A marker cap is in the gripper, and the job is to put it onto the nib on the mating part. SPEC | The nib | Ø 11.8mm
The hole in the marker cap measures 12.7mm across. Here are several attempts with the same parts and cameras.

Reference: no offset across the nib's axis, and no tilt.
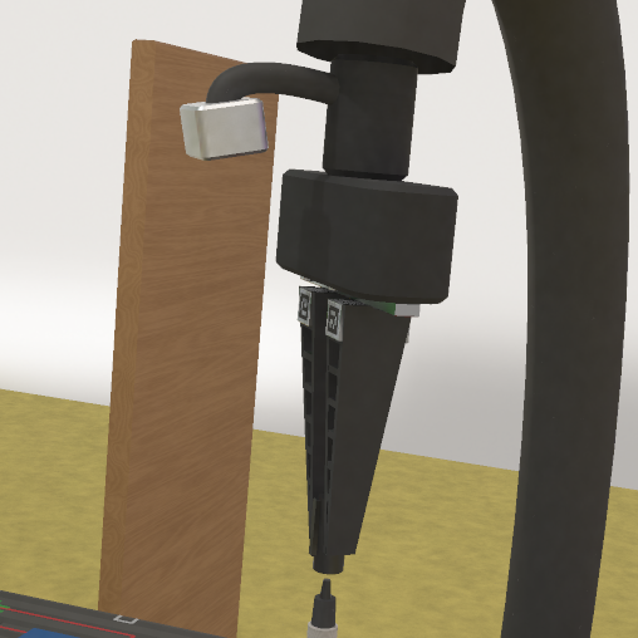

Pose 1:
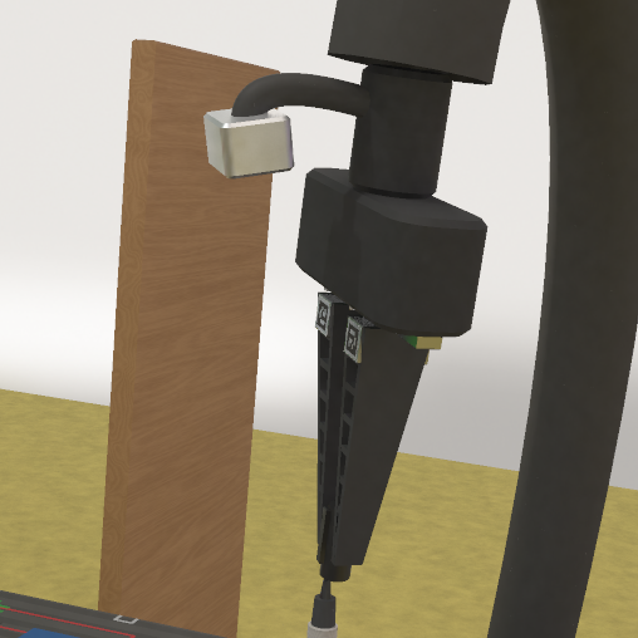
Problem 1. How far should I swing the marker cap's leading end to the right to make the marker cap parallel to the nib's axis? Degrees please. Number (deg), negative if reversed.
3
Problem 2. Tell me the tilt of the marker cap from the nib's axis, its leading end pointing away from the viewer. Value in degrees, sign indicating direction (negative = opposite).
6
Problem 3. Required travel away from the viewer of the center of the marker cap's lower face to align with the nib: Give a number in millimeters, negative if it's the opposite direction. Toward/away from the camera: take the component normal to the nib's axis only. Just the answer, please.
-2
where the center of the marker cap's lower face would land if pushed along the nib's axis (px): (334, 578)

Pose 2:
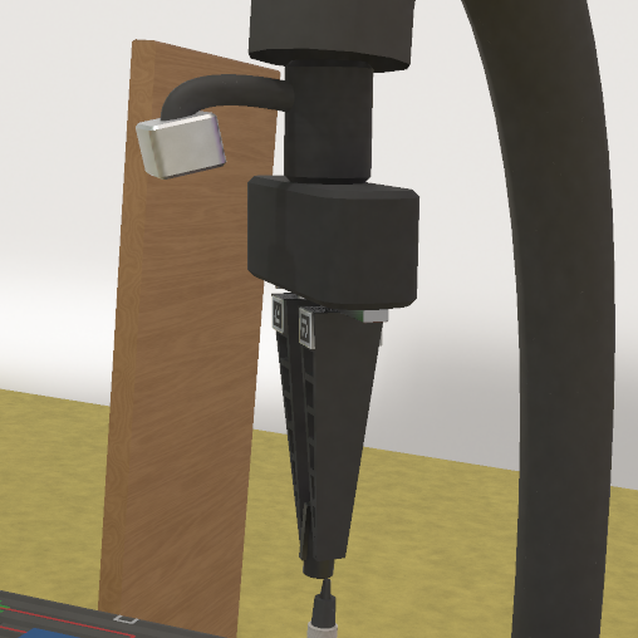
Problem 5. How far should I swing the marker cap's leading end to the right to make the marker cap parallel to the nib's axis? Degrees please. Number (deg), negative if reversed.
1
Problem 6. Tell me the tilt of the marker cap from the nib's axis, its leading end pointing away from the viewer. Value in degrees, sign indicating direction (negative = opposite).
2
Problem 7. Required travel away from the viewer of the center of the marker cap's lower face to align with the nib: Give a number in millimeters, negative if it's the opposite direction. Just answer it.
-2
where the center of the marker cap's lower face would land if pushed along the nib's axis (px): (317, 577)

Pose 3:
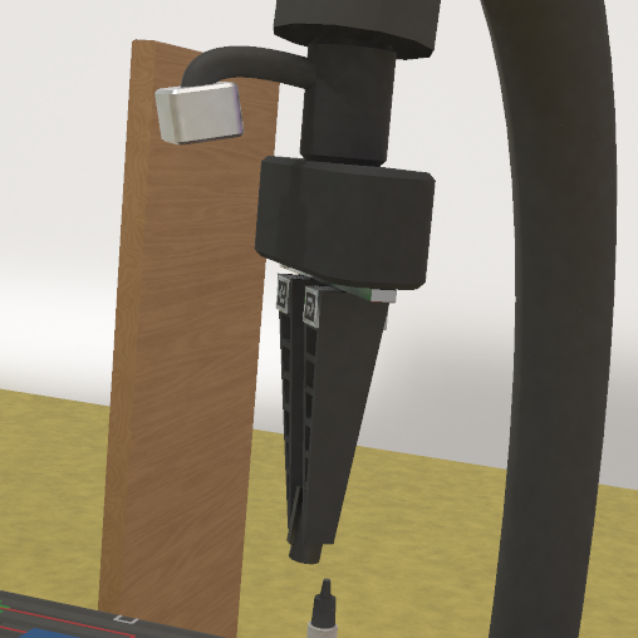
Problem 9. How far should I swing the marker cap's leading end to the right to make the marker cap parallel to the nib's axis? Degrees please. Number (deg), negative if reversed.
6
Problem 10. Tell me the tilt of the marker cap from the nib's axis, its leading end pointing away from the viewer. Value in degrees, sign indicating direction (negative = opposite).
-2
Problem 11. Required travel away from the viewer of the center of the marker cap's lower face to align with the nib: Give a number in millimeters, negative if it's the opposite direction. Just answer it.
5
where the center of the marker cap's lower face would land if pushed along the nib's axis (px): (302, 581)

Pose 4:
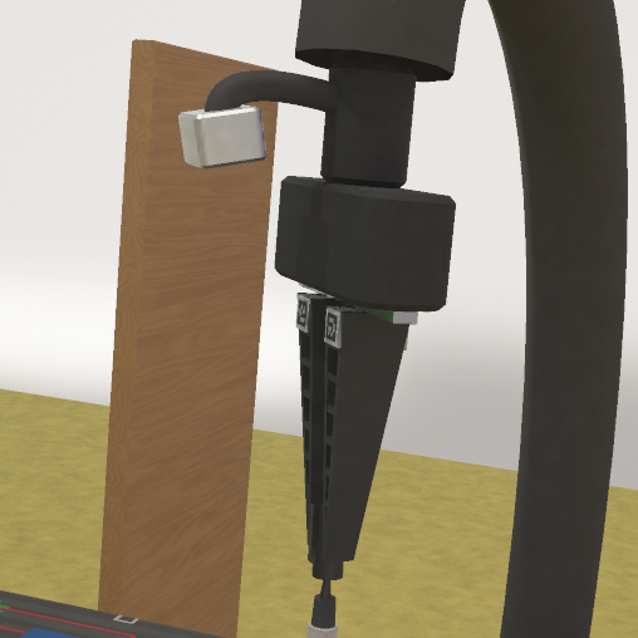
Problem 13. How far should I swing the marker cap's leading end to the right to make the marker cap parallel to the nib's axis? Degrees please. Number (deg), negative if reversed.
-2
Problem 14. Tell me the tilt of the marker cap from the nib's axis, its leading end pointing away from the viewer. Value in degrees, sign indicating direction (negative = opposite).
-4
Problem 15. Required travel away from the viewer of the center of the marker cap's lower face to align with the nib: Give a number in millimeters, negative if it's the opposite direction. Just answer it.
0
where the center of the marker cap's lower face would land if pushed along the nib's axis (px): (327, 579)

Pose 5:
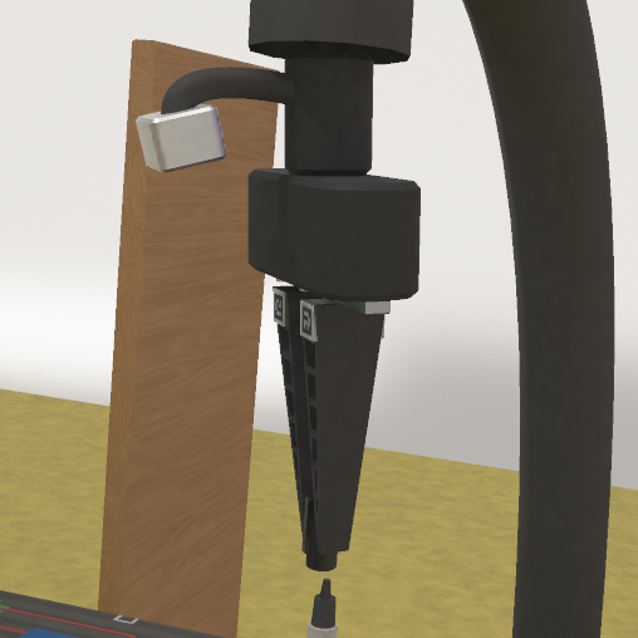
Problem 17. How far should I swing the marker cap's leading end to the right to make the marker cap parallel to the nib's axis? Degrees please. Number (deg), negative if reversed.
-1
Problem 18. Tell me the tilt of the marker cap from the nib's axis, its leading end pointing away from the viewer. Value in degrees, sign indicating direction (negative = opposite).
5
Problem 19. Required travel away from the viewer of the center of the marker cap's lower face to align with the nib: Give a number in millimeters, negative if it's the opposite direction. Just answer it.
-3
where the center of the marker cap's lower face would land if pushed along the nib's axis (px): (320, 576)

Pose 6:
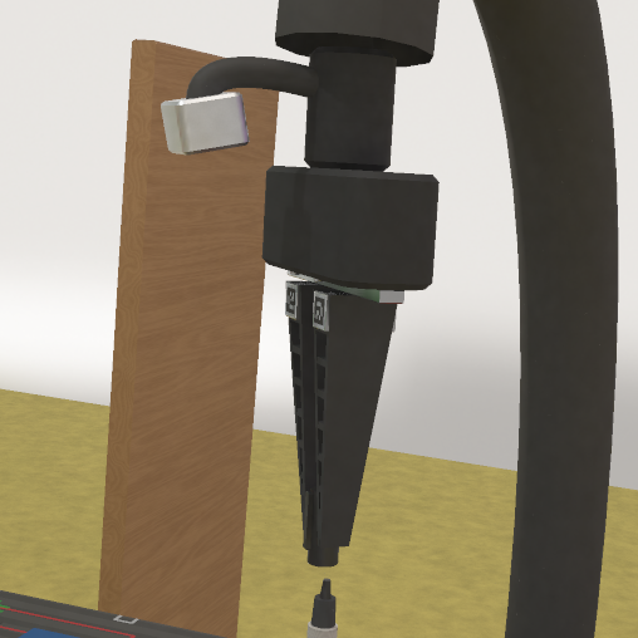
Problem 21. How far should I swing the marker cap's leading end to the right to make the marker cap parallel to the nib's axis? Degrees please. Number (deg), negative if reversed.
-2
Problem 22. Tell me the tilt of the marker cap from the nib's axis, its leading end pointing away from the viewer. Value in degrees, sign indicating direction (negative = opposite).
-1
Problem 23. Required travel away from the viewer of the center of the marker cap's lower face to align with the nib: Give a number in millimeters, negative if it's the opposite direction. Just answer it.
-1
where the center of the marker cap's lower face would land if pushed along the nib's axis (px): (321, 578)

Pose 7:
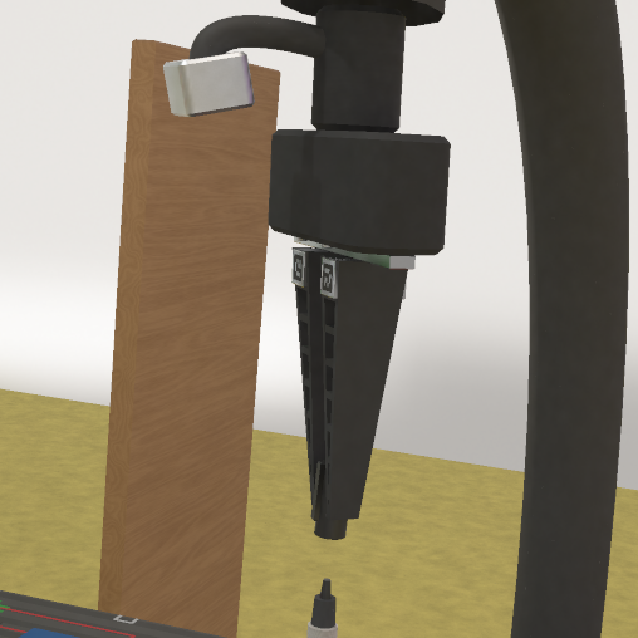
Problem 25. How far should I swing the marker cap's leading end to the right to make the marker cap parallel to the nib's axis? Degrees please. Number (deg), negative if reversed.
2
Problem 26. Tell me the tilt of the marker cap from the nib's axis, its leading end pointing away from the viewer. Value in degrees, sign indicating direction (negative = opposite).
0
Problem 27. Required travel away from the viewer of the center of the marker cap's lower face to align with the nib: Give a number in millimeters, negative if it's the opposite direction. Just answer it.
9
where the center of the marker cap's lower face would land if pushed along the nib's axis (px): (325, 586)
